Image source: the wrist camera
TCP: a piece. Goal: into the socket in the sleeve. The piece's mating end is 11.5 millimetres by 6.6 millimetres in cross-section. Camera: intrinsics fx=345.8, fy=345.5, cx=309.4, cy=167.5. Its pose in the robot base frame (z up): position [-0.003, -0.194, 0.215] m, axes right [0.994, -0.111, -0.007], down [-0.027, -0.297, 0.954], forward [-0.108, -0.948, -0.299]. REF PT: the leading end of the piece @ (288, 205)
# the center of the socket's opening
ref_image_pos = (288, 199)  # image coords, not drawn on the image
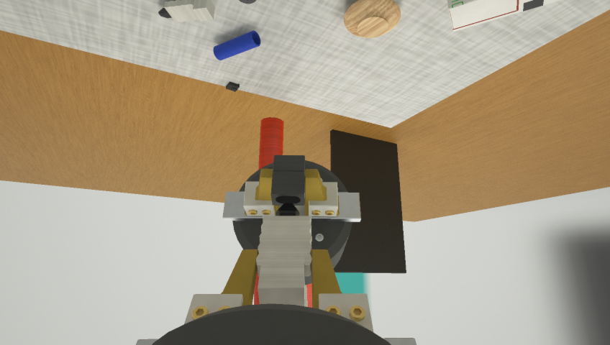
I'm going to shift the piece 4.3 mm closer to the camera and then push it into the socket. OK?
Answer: Not yet. Tilt the piece's tail end 22 deg farther from the camera, pivoting on its leading end. Then make that move, and slide it straight in.
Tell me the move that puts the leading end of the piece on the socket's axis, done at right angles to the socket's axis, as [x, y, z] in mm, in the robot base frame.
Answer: [0.5, 4.0, -1.3]
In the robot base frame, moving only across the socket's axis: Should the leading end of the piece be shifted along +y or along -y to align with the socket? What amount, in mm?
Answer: +y, 4.0 mm
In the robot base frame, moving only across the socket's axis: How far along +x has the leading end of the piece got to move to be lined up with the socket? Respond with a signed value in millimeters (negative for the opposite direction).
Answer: +0.5
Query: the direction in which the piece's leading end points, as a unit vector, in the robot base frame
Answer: [-0.08, -0.63, -0.77]
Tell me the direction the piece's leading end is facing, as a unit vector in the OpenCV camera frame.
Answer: [-0.01, -0.55, 0.84]
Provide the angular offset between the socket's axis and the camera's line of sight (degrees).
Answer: 60 deg
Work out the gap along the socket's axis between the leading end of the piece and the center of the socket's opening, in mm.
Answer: 0.7 mm
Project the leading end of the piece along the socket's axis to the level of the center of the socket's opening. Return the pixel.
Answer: (288, 204)
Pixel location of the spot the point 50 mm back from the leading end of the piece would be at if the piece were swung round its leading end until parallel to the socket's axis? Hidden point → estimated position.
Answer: (283, 310)
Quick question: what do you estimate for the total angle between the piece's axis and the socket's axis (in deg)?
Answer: 22 deg
